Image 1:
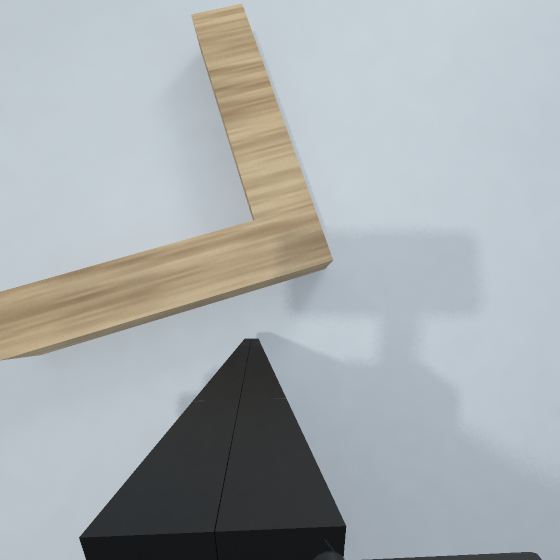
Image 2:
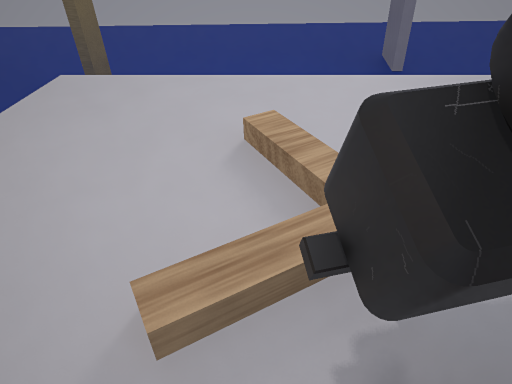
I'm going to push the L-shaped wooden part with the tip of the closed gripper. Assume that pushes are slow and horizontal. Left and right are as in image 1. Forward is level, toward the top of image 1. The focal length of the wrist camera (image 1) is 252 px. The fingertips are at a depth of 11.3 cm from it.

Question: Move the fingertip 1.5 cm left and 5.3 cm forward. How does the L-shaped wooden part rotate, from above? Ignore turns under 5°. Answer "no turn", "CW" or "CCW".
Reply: no turn
